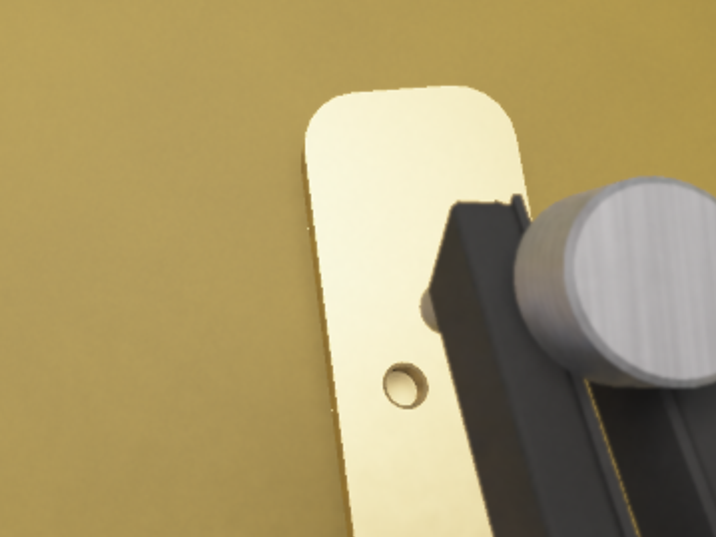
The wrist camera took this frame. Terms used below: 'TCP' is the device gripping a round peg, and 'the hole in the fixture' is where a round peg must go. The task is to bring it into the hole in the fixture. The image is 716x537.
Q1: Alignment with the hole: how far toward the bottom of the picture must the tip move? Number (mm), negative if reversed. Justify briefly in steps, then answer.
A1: Tip at (445, 308), hole at (405, 385)
Gap along the axis ≈ 89.4 mm
Pushed straight in, it lands at (367, 377)
Its miss has a component of 8.8 px toward the top of the picture
Scale that way ≈ 7.42 px/mm
Offset = 8.8 / 7.42 = 1.2 mm
Answer: 1.2
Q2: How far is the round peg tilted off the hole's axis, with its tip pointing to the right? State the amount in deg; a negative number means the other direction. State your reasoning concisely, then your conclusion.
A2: Tip at (445, 308)
50 mm back along its center line: (663, 279)
If it were straight, that would be at (541, 224)
The difference has a component of 115.6 px to the right
At about 16.19 px/mm, that's 115.6 / 16.19 = 7.1 mm
Its rear end leans asin(7.1 / 50) = 8° that way, so its tip points to the left
Answer: -8
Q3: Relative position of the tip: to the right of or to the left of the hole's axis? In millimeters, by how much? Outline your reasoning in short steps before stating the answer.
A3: Tip at (445, 308), hole at (405, 385)
Gap along the axis ≈ 89.4 mm
Pushed straight in, it lands at (367, 377)
Its miss has a component of 36.8 px to the left
Scale that way ≈ 7.11 px/mm
Offset = 36.8 / 7.11 = 5.2 mm
Answer: 5.2 mm left
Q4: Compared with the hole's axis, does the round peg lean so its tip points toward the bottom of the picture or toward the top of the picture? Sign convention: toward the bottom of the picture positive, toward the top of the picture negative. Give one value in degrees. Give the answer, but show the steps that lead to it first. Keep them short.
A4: Tip at (445, 308)
50 mm back along its center line: (663, 279)
If it were straight, that would be at (541, 224)
The difference has a component of 57.5 px toward the bottom of the picture
At about 16.19 px/mm, that's 57.5 / 16.19 = 3.6 mm
Its rear end leans asin(3.6 / 50) = 4° that way, so its tip points toward the top of the picture
Answer: -4
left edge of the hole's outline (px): (386, 385)
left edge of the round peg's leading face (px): (419, 309)
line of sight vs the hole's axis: 7°
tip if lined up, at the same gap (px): (504, 321)
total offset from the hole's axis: 5.3 mm
